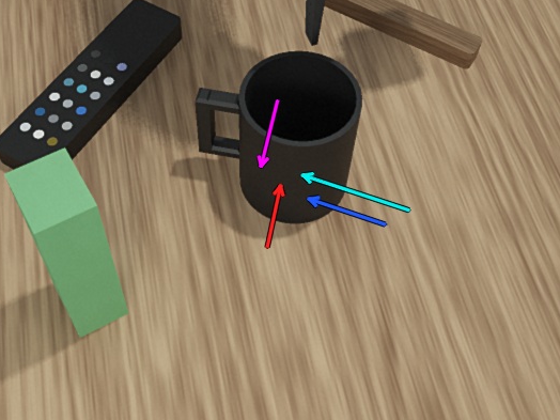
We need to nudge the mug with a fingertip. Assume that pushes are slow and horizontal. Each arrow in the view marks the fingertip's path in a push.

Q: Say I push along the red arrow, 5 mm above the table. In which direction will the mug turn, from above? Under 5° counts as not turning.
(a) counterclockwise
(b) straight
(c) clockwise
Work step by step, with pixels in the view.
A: The push goes from (267, 246) to (280, 185).
In the view, it goes mostly up.
The center of mass is at (286, 144). Projected to the push's height, it's at (284, 172).
The push's line passes through the center of mass.
Pushing up, through the center of mass, slides it with almost no turn.
Answer: b
